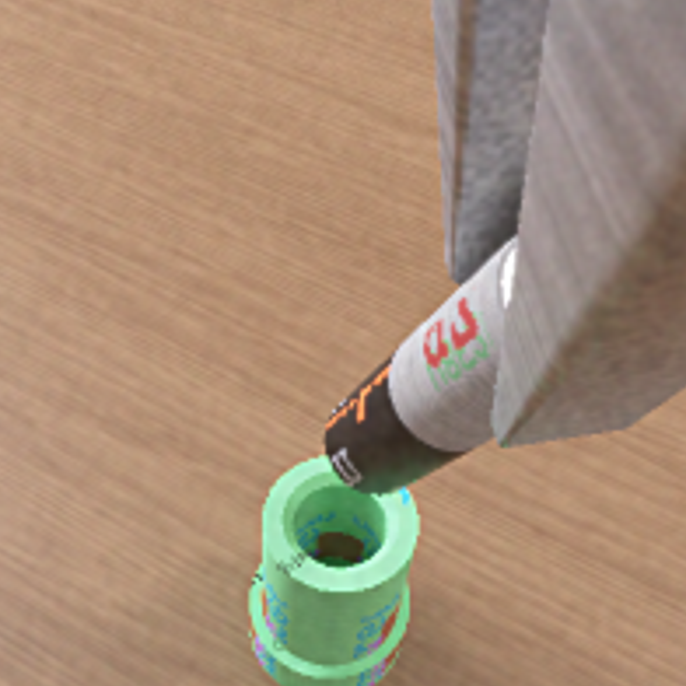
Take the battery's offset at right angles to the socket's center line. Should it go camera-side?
No.
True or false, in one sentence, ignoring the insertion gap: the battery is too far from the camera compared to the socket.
False, it is not too far from the camera.
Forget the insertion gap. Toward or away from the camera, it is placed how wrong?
Too much toward the camera
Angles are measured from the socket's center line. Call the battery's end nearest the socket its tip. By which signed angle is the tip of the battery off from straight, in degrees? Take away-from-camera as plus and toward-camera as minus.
+19°
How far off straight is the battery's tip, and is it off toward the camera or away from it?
19°, away from the camera
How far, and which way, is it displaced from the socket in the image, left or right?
3.2 mm right
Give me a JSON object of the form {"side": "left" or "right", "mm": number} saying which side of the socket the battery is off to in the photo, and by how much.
{"side": "right", "mm": 3.2}
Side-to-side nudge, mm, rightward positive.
-3.2 mm
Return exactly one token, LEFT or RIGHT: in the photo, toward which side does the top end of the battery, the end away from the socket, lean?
RIGHT
